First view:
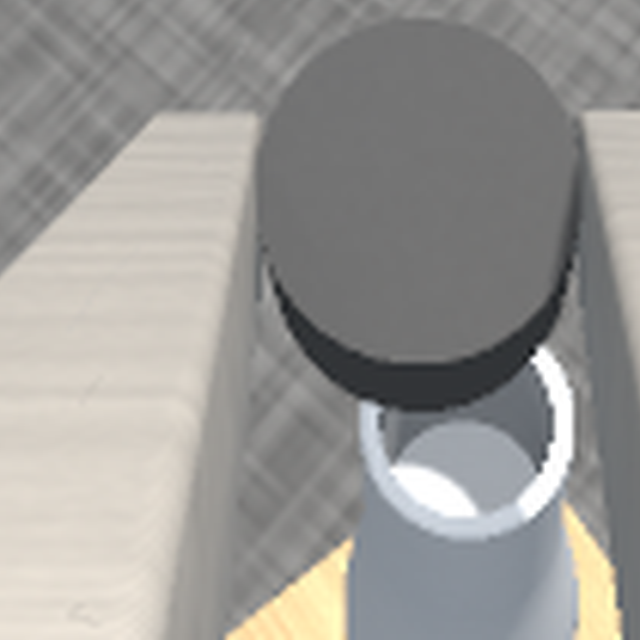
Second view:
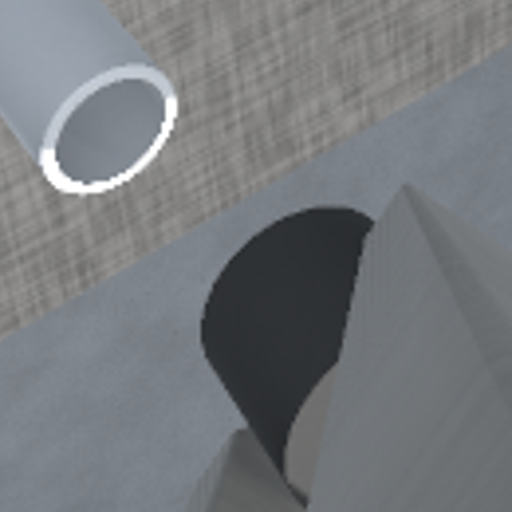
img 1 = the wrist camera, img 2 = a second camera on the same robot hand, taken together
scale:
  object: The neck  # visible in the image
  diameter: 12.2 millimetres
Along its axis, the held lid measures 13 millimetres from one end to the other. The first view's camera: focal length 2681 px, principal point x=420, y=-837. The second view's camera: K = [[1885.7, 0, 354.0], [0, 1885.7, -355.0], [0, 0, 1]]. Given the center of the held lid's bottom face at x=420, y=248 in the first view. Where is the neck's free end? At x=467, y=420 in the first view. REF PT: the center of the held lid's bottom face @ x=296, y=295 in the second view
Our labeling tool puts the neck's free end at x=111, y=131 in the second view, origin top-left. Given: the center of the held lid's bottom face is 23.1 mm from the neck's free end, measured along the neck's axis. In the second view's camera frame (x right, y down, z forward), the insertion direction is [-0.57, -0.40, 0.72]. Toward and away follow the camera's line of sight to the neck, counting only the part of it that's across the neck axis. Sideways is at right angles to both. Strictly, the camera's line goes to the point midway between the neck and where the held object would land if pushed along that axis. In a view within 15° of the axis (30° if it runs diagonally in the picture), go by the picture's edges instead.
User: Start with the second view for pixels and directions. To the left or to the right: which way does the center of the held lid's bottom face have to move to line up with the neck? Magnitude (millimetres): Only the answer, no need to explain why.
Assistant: 2.8 mm left
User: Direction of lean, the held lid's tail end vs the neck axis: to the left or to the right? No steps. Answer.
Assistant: Left
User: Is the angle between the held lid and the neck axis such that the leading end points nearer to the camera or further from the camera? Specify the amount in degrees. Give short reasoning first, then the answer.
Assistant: Leading end at x=296, y=295
10 mm back along its center line: x=363, y=387
If it were straight, that would be at x=376, y=391
The difference has a component of 11.0 px nearer to the camera
At about 8.06 px/mm, that's 11.0 / 8.06 = 1.4 mm
Its tail end leans asin(1.4 / 10) = 8° that way, so its leading end points further from the camera
Answer: 8° further
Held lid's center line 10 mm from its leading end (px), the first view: x=419, y=202
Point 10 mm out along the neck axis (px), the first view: x=469, y=360
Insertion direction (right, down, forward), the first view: [0.00, 0.66, 0.75]
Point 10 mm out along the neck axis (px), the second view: x=173, y=208
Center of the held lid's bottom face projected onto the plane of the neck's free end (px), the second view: x=139, y=108
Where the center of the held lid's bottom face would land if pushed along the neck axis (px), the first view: x=421, y=398
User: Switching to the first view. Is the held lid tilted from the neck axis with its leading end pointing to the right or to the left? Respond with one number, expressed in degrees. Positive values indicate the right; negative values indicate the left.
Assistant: 0
